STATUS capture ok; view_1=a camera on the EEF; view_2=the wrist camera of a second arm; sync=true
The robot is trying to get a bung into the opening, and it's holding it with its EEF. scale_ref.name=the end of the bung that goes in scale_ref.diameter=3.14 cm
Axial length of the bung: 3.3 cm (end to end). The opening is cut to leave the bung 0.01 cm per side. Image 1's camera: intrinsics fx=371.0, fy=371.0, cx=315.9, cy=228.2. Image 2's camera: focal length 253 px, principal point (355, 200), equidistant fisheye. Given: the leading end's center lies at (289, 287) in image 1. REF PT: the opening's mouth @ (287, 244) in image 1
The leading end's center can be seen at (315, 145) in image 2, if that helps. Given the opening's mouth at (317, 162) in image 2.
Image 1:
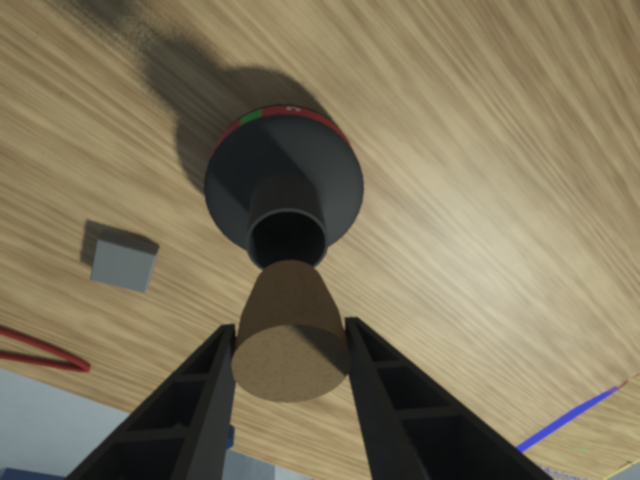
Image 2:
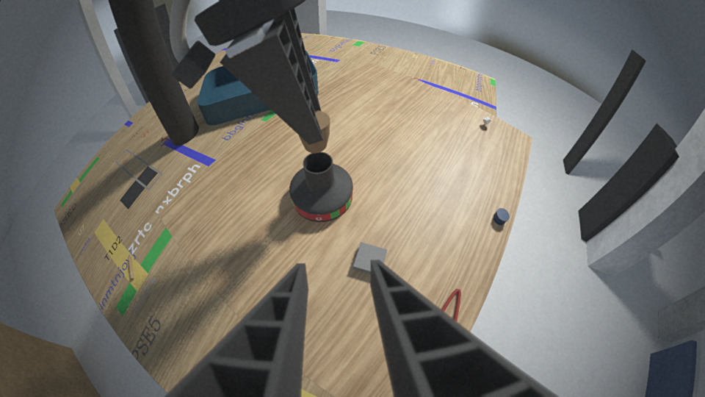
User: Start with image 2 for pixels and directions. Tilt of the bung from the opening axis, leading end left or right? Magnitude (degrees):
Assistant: 0°
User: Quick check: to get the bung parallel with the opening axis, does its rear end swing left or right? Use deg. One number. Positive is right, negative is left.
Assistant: 0
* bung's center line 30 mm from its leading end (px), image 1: (291, 358)
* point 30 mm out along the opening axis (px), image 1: (289, 294)
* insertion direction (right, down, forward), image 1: [-0.09, -0.53, 0.84]
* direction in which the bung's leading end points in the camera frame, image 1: [-0.09, -0.53, 0.84]
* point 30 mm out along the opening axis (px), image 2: (315, 142)
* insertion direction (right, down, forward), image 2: [-0.03, 0.56, 0.83]
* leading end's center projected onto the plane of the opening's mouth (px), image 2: (317, 162)
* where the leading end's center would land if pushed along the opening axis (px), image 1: (287, 244)
